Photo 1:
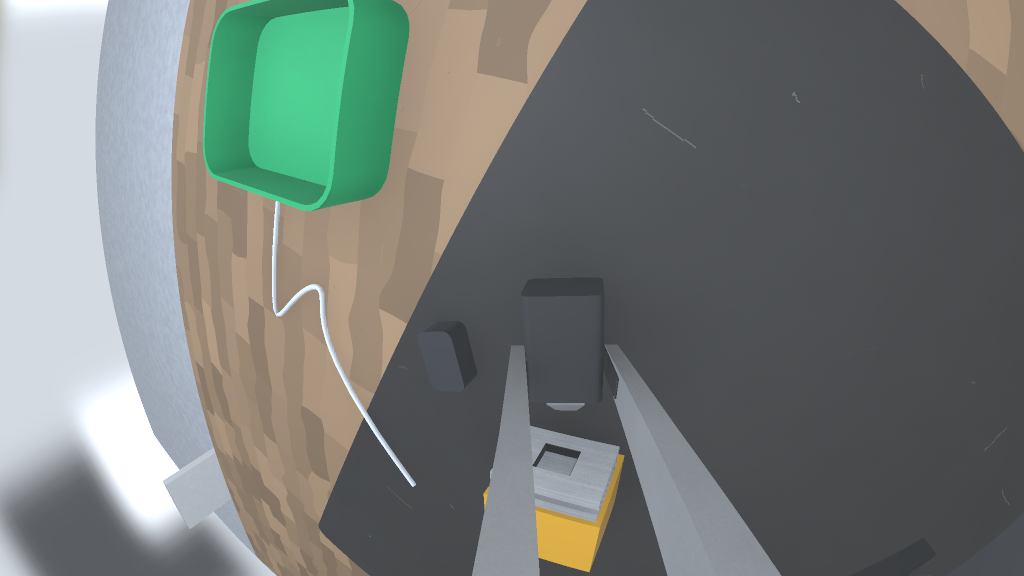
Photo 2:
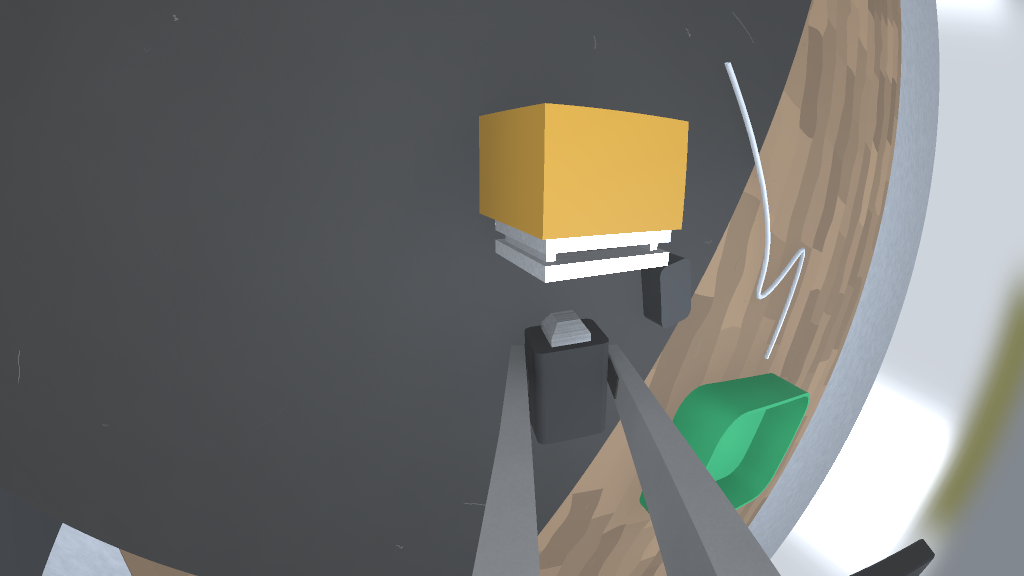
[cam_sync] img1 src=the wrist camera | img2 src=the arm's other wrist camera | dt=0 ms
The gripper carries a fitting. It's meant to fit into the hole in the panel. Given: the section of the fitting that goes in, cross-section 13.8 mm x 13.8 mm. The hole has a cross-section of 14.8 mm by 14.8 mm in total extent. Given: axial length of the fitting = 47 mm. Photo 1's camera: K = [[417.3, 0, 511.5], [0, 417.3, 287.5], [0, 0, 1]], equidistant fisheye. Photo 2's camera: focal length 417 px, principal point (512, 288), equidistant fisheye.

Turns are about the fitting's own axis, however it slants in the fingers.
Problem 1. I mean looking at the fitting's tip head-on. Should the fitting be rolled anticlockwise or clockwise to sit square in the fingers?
clockwise
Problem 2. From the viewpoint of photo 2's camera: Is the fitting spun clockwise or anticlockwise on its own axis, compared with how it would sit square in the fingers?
anticlockwise
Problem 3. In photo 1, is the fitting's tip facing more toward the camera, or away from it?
away
